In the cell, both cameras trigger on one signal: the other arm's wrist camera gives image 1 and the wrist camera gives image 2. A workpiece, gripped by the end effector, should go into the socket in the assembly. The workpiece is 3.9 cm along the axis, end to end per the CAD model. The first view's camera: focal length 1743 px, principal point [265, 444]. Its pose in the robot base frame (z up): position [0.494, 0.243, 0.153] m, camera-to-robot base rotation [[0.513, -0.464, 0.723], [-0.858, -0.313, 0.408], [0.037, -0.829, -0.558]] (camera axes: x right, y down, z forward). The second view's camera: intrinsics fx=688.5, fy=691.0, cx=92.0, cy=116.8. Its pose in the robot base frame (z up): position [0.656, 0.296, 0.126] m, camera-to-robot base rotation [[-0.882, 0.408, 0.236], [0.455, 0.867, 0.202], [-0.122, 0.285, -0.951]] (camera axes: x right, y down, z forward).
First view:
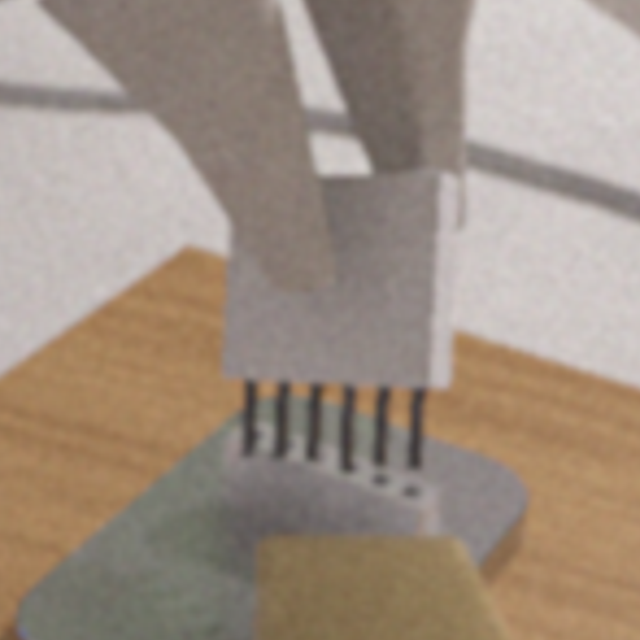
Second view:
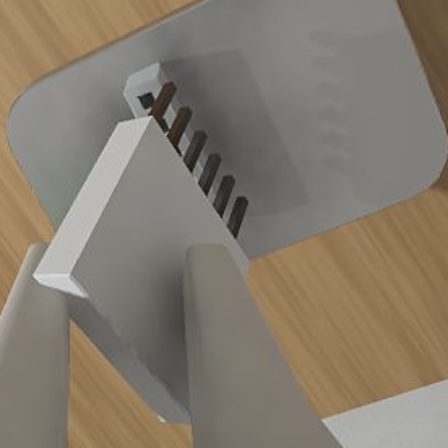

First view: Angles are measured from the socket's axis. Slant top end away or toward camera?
toward
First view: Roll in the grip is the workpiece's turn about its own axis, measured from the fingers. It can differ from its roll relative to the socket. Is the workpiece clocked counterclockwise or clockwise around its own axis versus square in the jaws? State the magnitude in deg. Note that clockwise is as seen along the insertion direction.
35.0° counterclockwise
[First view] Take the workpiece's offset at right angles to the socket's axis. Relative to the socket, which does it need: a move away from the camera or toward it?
away
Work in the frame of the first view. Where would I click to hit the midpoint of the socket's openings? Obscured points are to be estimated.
[331, 461]
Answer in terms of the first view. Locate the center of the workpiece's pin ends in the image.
[328, 463]
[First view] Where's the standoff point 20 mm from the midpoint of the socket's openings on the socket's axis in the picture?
[340, 338]
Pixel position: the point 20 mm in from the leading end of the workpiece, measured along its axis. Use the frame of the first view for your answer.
[336, 315]
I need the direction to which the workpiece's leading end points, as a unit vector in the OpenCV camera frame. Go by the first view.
[-0.05, 1.00, 0.03]
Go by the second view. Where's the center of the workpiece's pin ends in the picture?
[208, 145]
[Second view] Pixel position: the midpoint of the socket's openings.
[180, 166]
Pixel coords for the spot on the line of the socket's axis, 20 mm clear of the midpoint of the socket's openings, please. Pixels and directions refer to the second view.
[180, 216]
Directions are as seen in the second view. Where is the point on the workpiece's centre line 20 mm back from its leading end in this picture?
[168, 241]
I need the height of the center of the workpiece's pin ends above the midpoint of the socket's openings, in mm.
4
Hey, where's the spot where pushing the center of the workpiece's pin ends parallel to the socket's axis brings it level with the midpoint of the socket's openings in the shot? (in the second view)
[207, 137]
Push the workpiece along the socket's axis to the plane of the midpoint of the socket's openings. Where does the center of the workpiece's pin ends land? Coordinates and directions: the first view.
[327, 489]
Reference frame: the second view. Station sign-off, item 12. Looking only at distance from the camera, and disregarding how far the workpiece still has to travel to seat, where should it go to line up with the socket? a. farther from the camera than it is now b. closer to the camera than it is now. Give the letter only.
a
